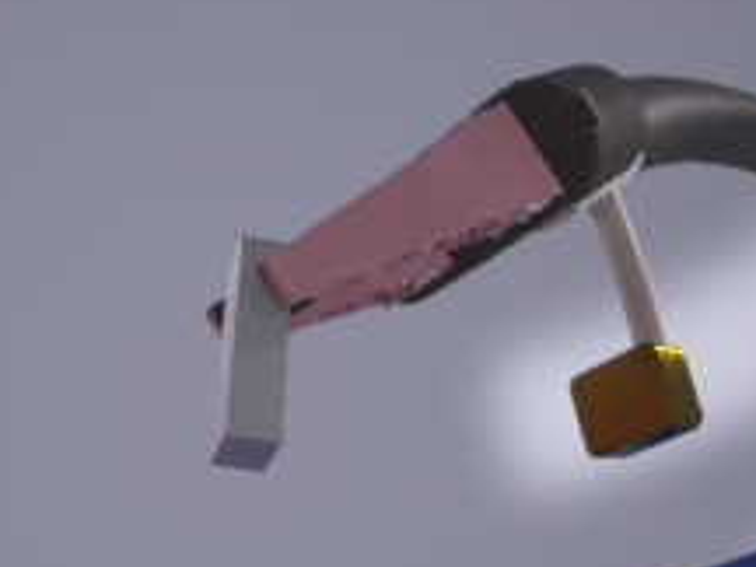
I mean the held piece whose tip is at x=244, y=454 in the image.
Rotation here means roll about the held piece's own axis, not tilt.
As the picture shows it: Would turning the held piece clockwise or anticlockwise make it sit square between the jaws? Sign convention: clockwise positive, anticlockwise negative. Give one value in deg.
19
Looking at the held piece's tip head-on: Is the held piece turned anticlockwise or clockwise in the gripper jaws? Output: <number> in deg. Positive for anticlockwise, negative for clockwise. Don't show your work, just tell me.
19
